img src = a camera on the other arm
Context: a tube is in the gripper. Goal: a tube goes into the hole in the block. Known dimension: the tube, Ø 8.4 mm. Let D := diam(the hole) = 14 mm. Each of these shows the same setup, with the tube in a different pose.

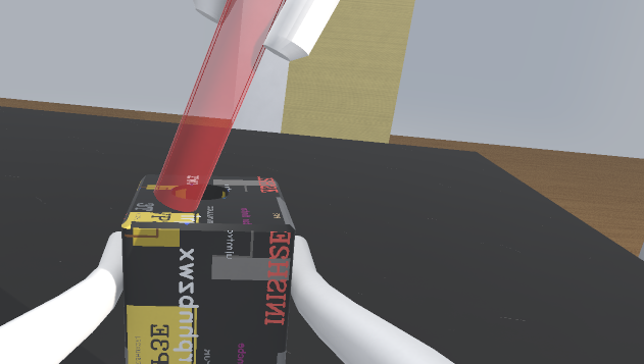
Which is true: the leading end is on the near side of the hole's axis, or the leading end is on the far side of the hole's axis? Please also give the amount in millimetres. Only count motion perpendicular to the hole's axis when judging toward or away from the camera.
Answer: 32.4 mm to the near side

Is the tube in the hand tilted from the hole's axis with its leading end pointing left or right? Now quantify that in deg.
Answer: 20° left

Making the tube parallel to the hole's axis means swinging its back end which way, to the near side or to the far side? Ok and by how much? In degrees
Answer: 10° to the far side
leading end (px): (175, 199)

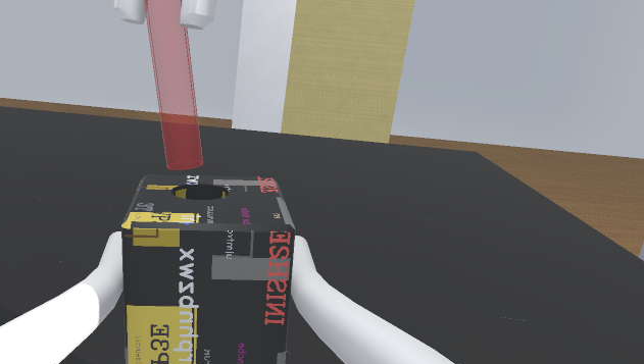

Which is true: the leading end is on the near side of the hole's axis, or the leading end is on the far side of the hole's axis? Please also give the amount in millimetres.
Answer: 0.3 mm to the near side

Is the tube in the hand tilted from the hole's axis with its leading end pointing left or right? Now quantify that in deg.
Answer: 8° right

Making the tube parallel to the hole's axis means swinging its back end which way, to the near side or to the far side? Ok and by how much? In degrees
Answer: 0°
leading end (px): (185, 165)

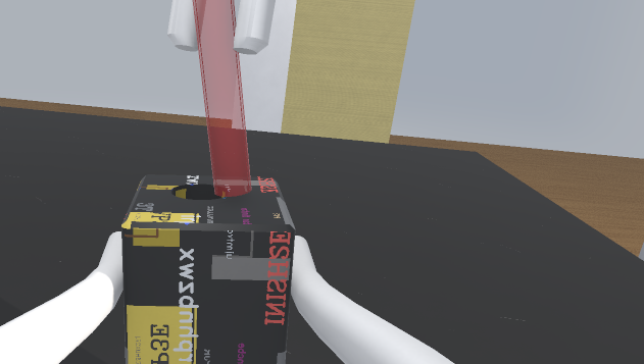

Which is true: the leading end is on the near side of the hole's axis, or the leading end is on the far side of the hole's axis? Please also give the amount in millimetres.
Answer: 4.8 mm to the near side

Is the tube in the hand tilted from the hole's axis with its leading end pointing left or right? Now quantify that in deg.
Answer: 8° right

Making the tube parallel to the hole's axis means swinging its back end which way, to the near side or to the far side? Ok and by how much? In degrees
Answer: 0°
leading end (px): (233, 191)

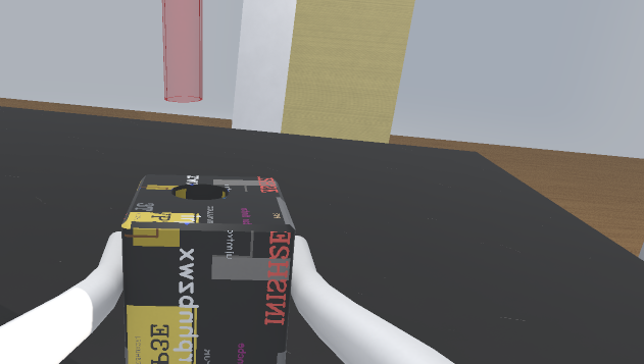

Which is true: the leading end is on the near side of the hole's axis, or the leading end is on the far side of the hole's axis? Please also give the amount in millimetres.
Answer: 2.1 mm to the near side

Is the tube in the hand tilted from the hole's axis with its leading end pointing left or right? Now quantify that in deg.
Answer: 1° right

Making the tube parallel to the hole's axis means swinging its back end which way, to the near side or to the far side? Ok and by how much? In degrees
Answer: 2° to the far side
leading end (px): (183, 99)

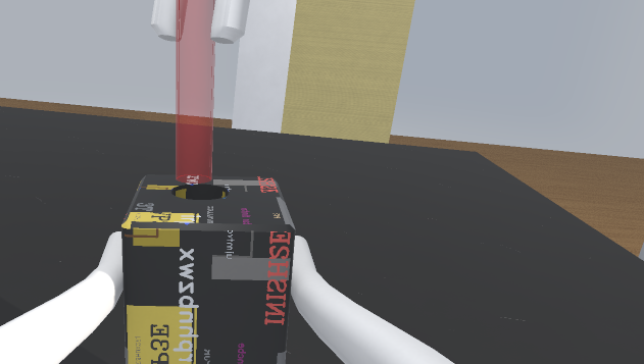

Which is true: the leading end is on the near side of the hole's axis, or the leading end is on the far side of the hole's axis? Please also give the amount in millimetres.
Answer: 0.4 mm to the near side

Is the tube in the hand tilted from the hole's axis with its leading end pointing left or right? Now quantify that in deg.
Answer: 0°

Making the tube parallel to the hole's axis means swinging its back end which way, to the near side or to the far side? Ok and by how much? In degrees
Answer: 0°
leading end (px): (193, 178)
